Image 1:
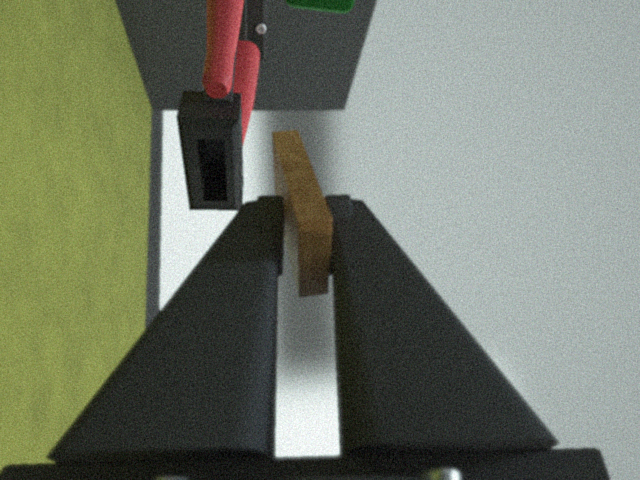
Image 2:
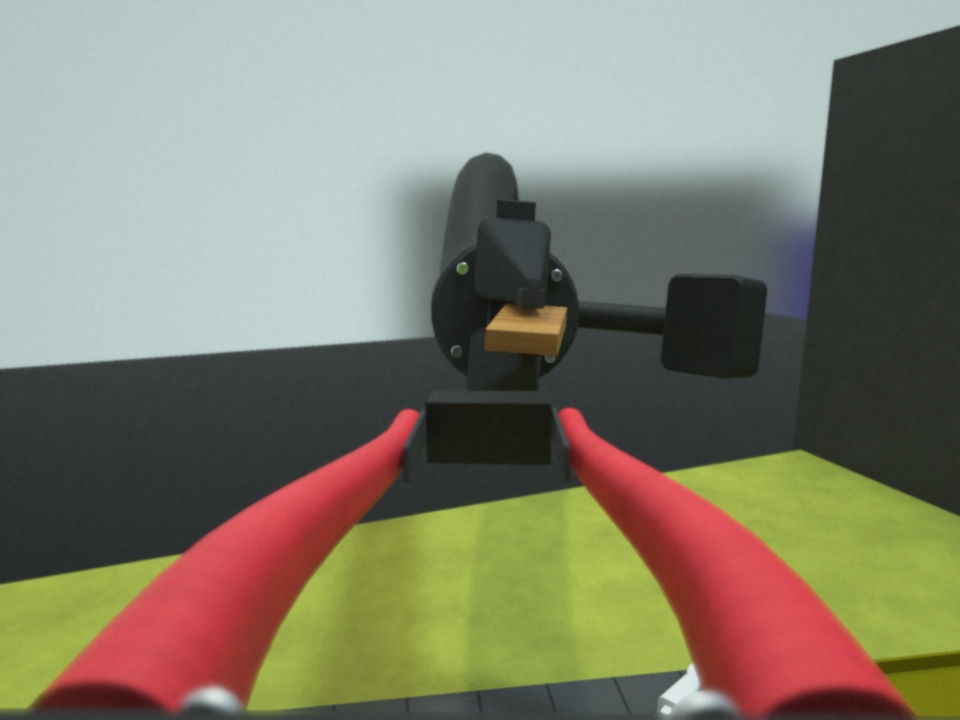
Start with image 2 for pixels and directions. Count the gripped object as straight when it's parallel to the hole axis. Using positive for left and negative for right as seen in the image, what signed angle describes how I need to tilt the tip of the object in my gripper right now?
-6°
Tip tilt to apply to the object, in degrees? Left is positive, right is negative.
-6°
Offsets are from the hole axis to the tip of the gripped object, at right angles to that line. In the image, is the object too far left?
No
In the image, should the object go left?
Yes
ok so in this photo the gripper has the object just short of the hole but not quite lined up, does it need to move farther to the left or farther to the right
farther to the left
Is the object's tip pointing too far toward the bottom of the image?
Yes
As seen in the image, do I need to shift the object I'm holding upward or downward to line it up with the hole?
downward
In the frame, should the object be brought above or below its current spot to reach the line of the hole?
Below
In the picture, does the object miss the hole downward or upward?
It misses upward in the picture.
